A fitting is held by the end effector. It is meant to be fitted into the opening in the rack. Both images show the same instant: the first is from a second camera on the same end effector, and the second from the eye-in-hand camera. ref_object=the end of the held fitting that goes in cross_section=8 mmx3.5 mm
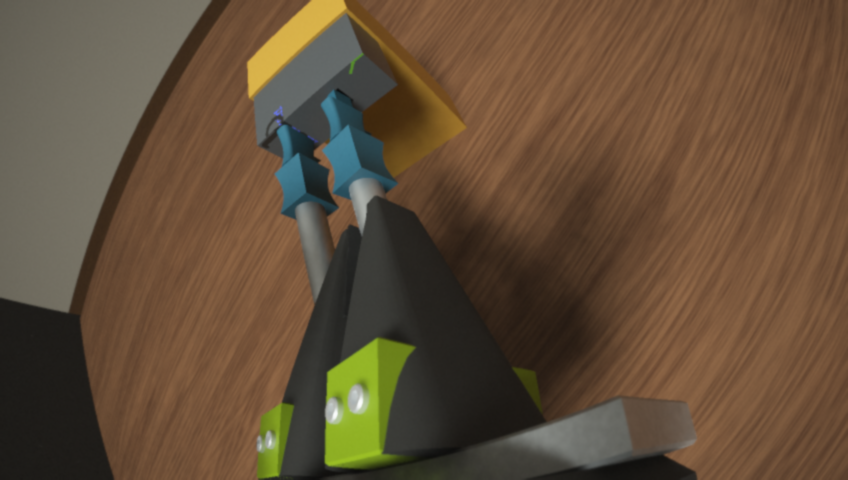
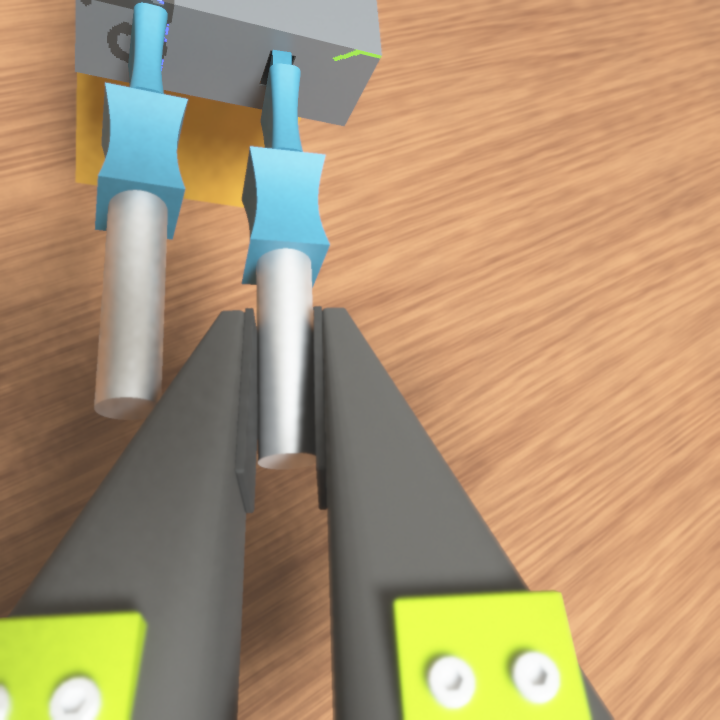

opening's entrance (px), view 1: [341, 98]
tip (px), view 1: [338, 96]
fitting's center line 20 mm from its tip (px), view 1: [349, 134]
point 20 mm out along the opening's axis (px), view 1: [352, 135]
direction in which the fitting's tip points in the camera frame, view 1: [-0.31, -0.84, 0.44]
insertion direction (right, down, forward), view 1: [-0.31, -0.84, 0.45]
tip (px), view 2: [278, 65]
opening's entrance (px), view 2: [277, 71]
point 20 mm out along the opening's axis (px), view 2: [279, 157]
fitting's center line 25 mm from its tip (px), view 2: [281, 176]
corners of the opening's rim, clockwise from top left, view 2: [271, 51], [294, 56], [282, 89], [260, 84]
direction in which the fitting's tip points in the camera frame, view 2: [-0.06, -0.94, 0.35]
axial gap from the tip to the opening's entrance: 0.2 mm
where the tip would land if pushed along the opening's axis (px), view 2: [278, 65]
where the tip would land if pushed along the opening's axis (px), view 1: [338, 96]
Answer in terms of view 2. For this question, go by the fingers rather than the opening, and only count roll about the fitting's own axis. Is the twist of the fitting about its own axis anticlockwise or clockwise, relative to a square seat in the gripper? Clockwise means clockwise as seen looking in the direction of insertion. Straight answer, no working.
clockwise
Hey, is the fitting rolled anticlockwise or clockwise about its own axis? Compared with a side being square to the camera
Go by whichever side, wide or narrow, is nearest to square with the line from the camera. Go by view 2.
clockwise
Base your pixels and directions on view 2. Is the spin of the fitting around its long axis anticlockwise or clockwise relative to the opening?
anticlockwise
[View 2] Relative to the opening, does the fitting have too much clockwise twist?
No.
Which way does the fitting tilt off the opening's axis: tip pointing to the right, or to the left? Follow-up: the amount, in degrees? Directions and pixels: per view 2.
0 degrees
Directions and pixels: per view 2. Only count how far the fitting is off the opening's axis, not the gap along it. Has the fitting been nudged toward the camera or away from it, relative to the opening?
Toward it
